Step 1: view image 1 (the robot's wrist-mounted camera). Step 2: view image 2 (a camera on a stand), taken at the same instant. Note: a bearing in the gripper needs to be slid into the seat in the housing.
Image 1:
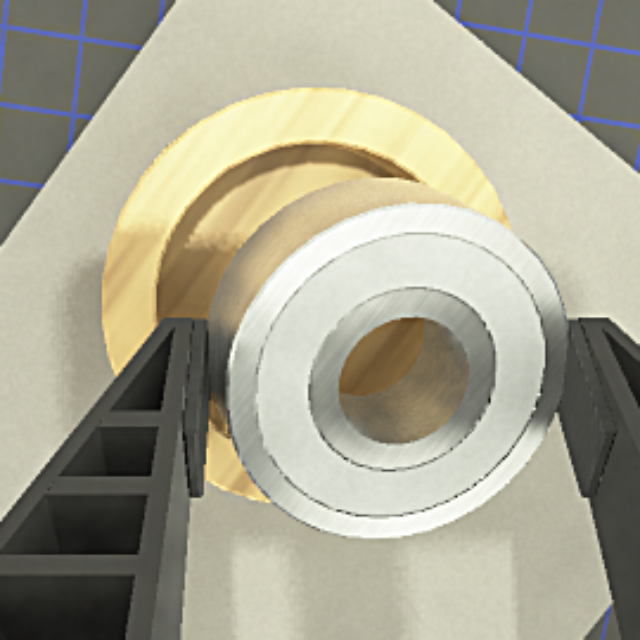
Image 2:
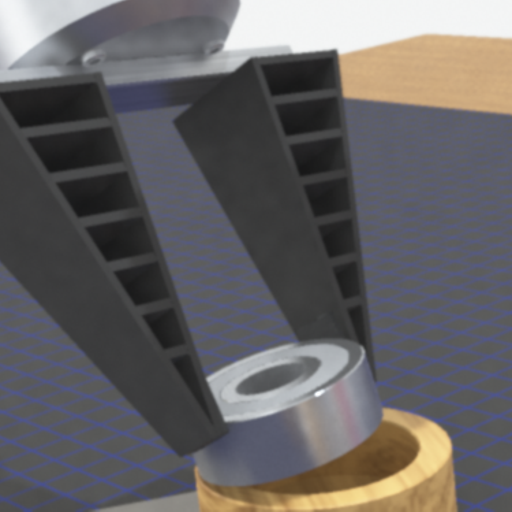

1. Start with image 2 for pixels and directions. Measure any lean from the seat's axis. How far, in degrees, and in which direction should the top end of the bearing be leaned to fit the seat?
12° to the right
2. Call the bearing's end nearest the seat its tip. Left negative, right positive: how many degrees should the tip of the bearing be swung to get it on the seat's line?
-12°
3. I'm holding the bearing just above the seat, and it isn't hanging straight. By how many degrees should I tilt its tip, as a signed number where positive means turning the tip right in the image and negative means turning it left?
-12°
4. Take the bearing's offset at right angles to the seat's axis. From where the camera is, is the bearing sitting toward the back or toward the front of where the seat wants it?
front
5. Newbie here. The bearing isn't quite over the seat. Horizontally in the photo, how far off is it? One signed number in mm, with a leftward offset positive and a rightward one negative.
+6.0 mm
